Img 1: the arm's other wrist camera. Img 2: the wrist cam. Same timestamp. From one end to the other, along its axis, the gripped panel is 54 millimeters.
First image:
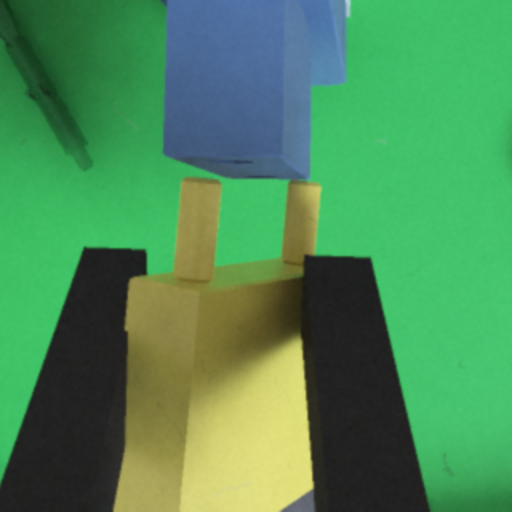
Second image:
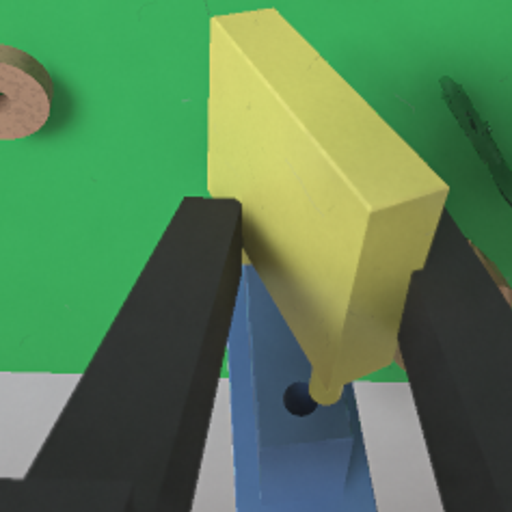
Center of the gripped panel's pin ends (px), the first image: (258, 179)
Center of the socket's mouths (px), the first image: (248, 170)
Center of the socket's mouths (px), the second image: (289, 315)
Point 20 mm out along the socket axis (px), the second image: (291, 254)
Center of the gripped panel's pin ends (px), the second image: (281, 317)
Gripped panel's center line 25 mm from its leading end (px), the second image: (293, 228)
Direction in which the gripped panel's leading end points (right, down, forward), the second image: [-0.10, 0.78, 0.62]
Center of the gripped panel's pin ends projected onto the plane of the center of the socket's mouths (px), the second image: (281, 322)
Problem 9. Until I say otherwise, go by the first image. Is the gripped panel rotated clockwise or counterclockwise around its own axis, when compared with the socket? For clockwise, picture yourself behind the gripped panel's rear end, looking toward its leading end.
Counterclockwise
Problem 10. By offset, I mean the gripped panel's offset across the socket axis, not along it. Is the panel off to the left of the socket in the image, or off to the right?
It's off to the right.
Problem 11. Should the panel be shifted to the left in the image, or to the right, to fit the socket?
It should be shifted to the left.
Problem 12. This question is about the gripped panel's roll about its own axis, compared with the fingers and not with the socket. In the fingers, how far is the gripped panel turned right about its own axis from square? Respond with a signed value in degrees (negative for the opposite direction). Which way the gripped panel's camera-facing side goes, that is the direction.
-29
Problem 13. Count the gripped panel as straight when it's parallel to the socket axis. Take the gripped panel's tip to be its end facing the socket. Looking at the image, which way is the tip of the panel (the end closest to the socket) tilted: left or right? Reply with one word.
right
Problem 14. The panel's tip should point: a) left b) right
a
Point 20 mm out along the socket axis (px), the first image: (246, 293)
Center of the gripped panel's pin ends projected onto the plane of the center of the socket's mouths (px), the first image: (258, 169)
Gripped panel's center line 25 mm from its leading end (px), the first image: (244, 334)
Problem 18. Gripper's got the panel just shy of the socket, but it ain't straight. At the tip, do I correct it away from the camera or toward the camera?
Away
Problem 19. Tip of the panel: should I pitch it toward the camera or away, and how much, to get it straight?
Away, 5°
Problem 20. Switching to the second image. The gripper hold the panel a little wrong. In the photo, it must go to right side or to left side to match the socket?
Right side
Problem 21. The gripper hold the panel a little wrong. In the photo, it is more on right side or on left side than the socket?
Left side
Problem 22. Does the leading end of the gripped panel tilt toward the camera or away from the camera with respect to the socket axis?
Toward
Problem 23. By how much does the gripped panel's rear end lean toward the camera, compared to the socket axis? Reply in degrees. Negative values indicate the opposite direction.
-5
